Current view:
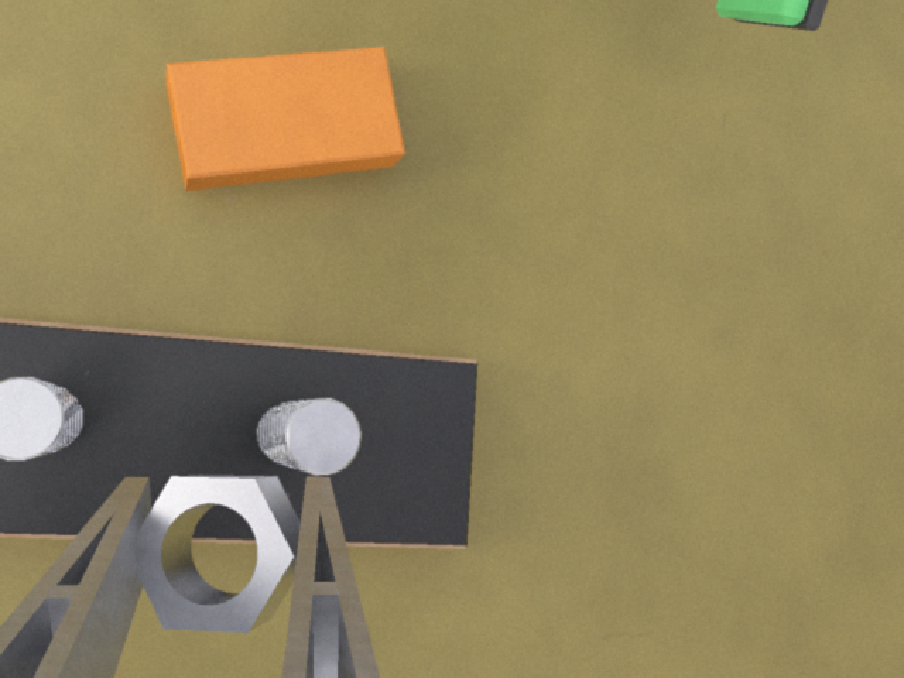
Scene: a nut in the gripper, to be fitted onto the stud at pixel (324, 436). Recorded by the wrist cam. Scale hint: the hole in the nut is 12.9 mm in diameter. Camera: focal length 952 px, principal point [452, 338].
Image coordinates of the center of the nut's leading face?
[235, 545]
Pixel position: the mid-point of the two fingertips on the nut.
[230, 512]
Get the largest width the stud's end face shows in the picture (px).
76
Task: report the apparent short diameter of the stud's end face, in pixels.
74
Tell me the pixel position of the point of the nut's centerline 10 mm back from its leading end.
[209, 553]
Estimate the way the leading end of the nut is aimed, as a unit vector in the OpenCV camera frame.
[0.11, 0.11, 0.99]
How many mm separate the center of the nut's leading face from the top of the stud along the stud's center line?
Unclear from nearly end-on: about 0 to 14 mm. A look from the side would settle it.
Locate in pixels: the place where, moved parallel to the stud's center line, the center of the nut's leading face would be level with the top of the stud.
[231, 538]
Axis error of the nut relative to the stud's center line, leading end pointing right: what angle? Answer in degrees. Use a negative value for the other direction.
24
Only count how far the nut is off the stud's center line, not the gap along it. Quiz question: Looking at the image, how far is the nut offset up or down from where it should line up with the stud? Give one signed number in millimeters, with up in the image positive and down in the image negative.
-15 mm
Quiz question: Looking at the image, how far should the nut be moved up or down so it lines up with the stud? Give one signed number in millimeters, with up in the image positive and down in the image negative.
+15 mm
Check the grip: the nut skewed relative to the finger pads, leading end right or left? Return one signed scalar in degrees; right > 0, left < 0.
12
